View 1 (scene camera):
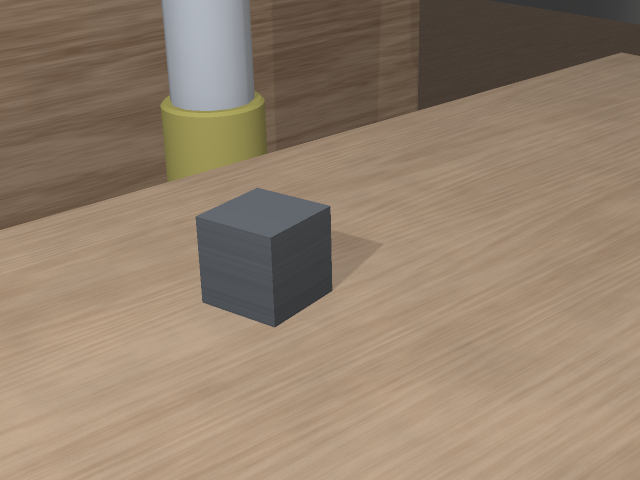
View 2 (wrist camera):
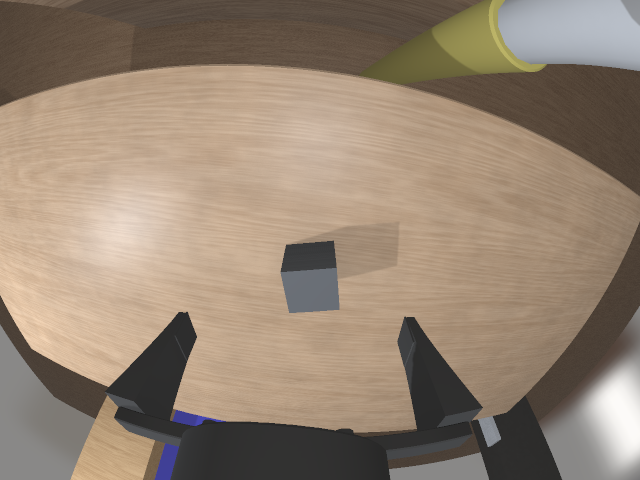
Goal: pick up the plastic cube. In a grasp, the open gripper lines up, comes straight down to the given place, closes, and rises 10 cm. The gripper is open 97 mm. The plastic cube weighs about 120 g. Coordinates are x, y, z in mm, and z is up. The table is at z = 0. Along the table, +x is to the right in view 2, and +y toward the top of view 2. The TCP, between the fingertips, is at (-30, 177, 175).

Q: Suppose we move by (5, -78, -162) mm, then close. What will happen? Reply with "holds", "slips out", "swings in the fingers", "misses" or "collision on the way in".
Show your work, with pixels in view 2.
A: Open fingertips: (268, 269) and (357, 270)
Their height above the table: 13 mm
Way in: clear.
The fingers overlap it by 39 mm from their tips.
Width at the pads: 53 mm
Once gripped, the pads press on it about 5° from head-on.
Weight: about 120 g
Center of mass: (311, 276), 1 mm horizontally from the middle of where it's gripped
The pads can hold that.
Answer: holds

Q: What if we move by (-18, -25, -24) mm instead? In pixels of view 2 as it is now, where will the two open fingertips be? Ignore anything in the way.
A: (190, 323) and (352, 330)

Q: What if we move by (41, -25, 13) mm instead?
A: (278, 384) and (468, 372)

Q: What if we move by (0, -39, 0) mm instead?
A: (213, 372) and (386, 377)

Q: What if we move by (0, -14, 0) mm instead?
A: (200, 343) and (395, 348)
